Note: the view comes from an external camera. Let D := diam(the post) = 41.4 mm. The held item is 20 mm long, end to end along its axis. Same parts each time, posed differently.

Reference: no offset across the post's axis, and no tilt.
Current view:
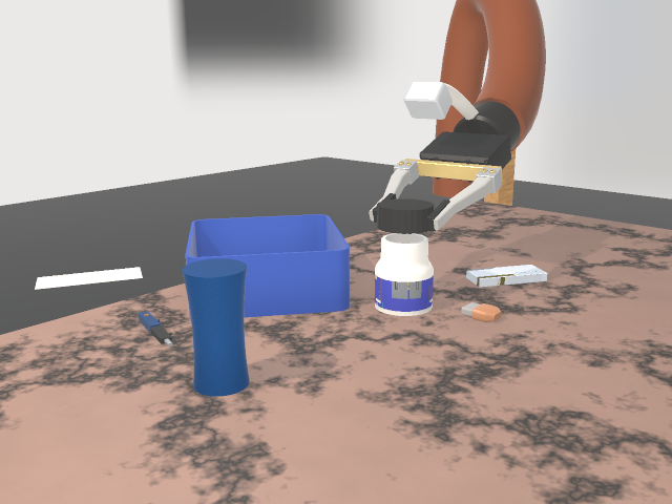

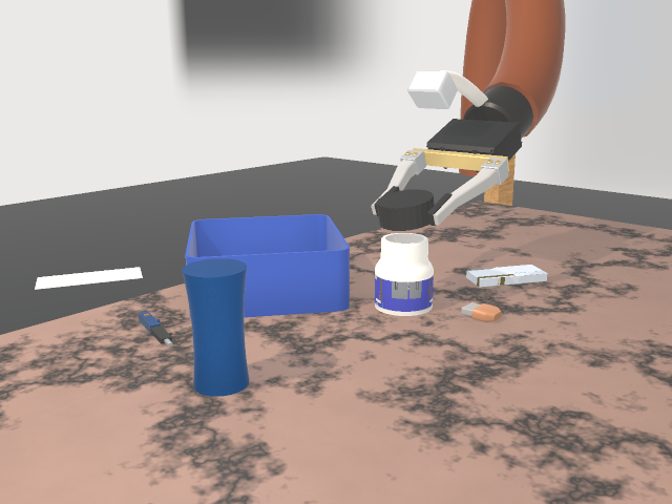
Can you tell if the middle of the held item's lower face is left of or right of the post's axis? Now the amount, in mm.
right, 2.2 mm

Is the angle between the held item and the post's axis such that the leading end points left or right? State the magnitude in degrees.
right, 8°

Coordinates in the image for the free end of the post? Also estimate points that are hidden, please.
[404, 238]

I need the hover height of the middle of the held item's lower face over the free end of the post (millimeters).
16.2 mm

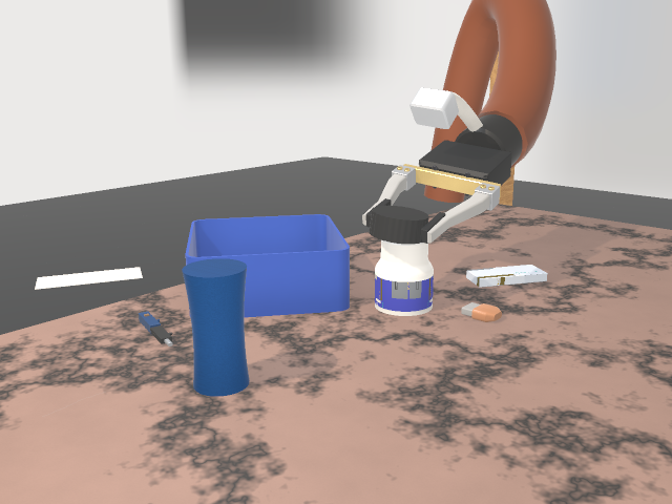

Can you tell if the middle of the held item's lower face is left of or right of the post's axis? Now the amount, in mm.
left, 6.5 mm

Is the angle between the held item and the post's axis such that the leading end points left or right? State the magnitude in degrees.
left, 7°

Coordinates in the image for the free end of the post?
[404, 238]

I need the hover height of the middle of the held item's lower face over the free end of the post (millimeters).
5.8 mm

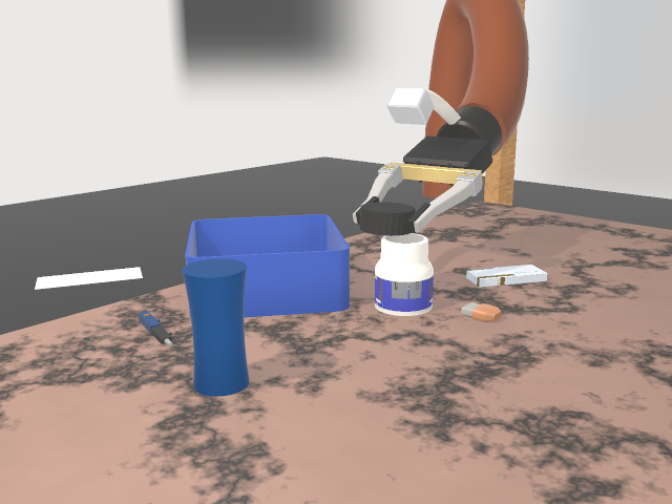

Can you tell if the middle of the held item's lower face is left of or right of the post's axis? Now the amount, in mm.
left, 16.0 mm

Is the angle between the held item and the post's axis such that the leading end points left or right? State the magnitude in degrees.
left, 2°

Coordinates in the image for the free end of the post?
[404, 238]

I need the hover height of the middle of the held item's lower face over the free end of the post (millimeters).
3.6 mm

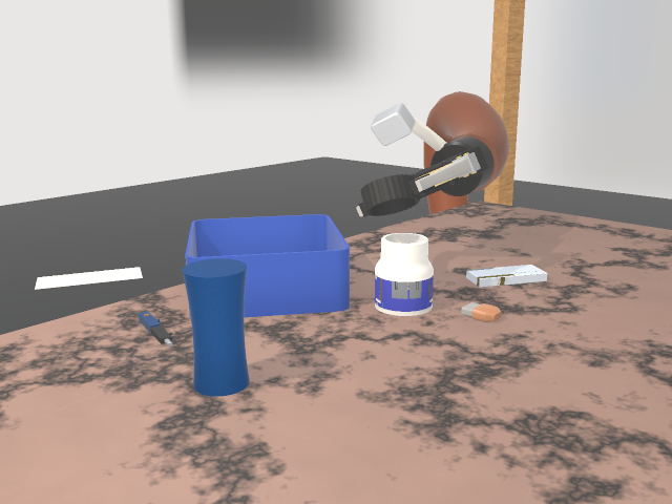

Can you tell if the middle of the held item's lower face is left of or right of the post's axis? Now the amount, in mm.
left, 10.9 mm

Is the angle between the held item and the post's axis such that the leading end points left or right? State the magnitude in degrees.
right, 14°

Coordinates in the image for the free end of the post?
[404, 238]

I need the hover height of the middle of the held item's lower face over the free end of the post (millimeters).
26.8 mm
